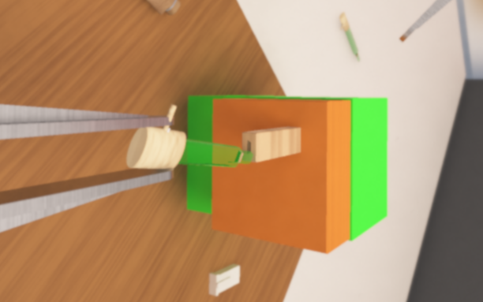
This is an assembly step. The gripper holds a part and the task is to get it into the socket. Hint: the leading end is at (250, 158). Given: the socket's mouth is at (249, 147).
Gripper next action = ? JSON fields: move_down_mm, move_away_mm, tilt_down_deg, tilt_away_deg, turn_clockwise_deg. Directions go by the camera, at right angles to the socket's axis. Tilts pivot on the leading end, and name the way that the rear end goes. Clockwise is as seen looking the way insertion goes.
{"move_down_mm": -4.0, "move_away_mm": 0.3, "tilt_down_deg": 8, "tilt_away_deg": 10, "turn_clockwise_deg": -16}
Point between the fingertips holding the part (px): (167, 145)
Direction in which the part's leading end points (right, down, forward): [0.39, 0.20, 0.90]
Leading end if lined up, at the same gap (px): (248, 147)
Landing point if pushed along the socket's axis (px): (251, 158)
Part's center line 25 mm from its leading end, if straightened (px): (203, 168)
